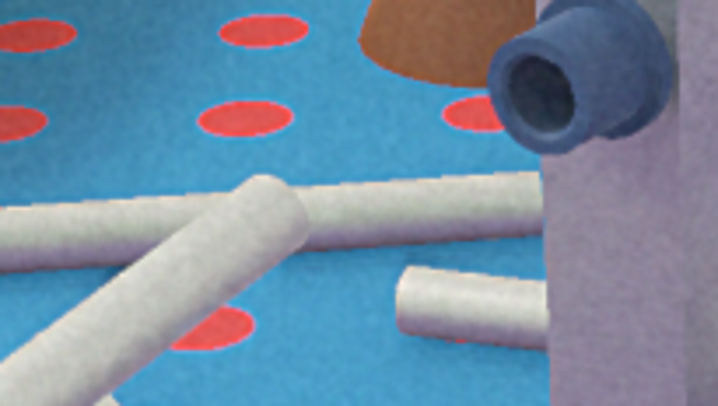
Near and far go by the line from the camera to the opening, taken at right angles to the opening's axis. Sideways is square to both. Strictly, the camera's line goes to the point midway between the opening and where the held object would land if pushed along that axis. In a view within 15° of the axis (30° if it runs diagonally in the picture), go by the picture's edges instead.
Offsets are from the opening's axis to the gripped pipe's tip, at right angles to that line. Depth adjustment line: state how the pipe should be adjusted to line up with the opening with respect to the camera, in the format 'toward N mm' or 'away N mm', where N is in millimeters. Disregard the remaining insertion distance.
toward 9.0 mm
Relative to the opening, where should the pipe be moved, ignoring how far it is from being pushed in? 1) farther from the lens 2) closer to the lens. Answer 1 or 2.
2
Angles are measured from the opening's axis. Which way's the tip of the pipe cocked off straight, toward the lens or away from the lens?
Toward
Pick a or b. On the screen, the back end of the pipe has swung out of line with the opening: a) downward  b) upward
a
